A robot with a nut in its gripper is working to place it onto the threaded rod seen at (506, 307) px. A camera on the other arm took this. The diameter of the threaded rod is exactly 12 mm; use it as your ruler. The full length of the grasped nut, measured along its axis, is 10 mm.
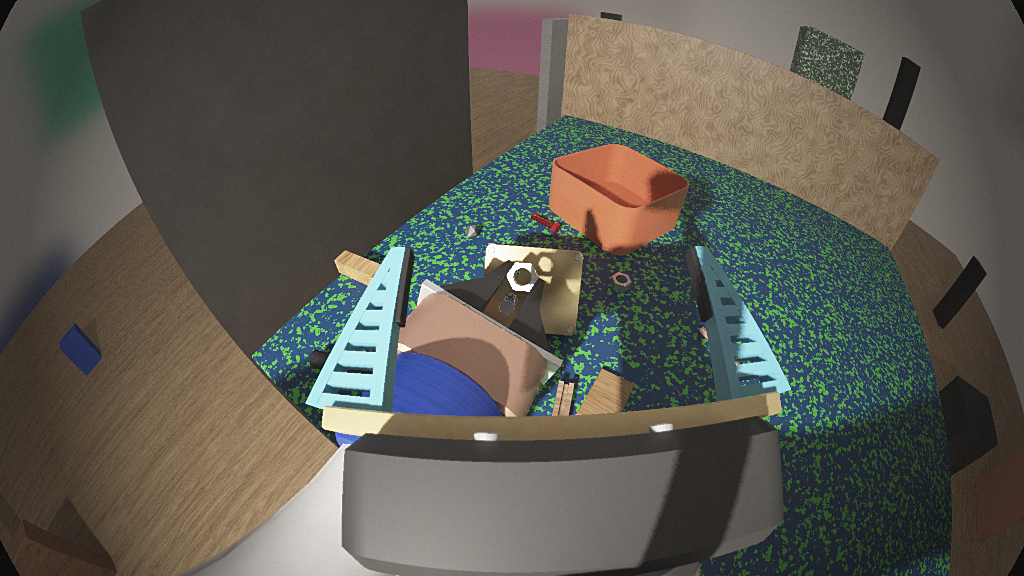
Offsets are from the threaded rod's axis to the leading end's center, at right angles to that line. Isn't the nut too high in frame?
Yes
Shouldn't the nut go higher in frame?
No
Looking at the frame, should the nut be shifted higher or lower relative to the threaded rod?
Lower
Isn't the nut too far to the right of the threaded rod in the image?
Yes
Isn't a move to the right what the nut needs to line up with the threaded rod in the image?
No
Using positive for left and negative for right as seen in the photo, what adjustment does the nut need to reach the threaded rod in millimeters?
+13 mm
